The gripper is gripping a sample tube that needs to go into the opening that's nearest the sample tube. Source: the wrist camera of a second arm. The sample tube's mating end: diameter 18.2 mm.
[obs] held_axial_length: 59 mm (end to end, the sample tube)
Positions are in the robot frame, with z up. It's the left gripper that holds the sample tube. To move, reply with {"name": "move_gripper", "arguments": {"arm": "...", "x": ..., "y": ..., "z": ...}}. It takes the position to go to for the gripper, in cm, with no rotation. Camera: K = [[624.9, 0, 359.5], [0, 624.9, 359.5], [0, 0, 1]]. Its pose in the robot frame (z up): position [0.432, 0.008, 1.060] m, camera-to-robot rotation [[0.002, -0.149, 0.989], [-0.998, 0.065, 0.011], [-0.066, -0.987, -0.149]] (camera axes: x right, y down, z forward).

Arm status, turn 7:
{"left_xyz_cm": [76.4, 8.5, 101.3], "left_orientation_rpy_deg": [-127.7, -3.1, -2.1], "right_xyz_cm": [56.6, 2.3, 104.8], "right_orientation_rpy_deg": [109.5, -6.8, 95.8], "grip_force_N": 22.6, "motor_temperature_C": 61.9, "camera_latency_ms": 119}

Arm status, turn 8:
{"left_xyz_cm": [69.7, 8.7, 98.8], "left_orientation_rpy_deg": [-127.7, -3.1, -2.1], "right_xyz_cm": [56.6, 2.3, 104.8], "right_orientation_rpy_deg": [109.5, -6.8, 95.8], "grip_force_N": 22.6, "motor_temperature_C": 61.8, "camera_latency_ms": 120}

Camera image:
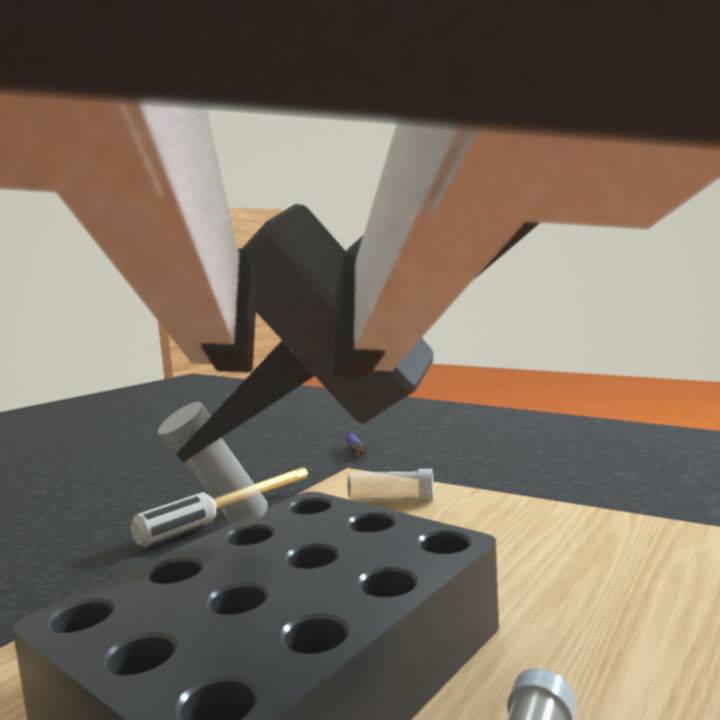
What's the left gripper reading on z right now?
98.8
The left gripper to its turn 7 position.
{"name": "move_gripper", "arguments": {"arm": "left", "x": 76.4, "y": 8.5, "z": 101.3}}
